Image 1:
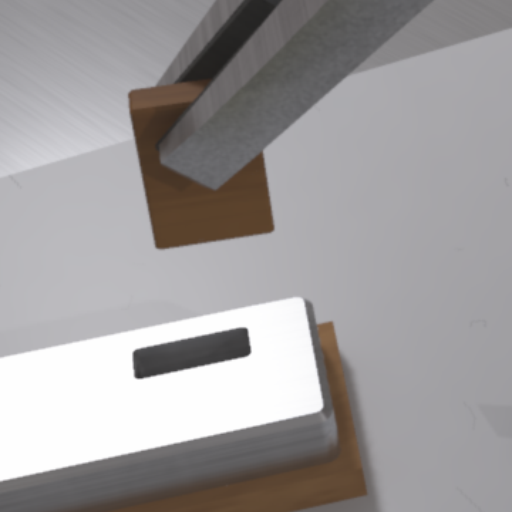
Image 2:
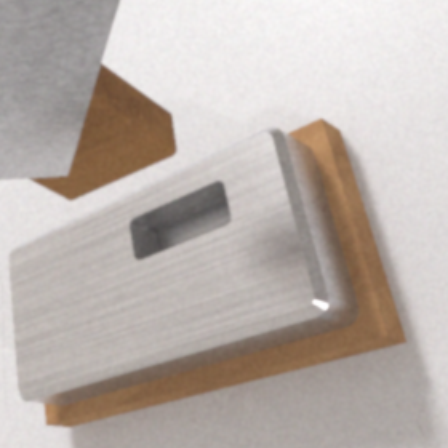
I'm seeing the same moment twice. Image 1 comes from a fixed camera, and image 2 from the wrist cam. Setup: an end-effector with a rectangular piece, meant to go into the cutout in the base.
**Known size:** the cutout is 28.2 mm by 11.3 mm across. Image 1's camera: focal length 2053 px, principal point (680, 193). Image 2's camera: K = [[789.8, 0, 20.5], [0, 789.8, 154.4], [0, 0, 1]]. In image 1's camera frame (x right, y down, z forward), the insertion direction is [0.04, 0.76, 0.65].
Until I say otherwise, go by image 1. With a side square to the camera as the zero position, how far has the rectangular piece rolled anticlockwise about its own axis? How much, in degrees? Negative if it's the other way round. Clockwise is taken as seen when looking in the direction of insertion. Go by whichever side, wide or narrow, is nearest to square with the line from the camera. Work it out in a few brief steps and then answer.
Across its leading end, its midline runs from (158, 239) to (270, 222)
Square to the camera, that would run from (158, 240) to (270, 221)
So it's rolled about 1° clockwise
So: -1

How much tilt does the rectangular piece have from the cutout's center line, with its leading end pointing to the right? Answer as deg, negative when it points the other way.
-4

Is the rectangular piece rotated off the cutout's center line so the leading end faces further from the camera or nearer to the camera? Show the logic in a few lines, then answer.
If it were straight, the rectangular piece would be seen about 50° from end-on
It's seen about 55° from end-on
Its rear end leans 55 - 50 = 5° further from the camera, so its leading end points nearer to the camera
So: nearer
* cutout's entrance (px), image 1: (191, 352)
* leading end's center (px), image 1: (214, 231)
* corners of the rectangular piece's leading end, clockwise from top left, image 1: (157, 229), (268, 212), (271, 232), (159, 250)
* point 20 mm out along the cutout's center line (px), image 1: (174, 291)
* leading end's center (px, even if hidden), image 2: (120, 159)
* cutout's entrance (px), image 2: (177, 221)
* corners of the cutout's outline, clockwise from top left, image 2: (128, 220), (222, 178), (232, 223), (135, 262)
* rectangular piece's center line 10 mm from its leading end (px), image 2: (88, 140)
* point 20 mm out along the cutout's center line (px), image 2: (123, 201)
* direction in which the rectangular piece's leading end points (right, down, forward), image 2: [0.69, 0.38, 0.62]
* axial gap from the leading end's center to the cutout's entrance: 35.5 mm
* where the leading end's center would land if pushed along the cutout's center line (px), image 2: (220, 202)
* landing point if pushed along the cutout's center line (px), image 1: (242, 341)

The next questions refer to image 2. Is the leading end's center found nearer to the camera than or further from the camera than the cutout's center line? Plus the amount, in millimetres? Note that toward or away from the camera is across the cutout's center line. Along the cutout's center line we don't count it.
nearer, 9.2 mm

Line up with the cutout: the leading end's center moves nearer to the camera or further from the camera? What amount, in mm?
further, 9.2 mm

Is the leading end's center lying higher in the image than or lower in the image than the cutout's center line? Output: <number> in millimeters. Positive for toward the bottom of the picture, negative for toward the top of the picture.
-7.9

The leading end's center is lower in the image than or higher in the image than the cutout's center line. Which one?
higher
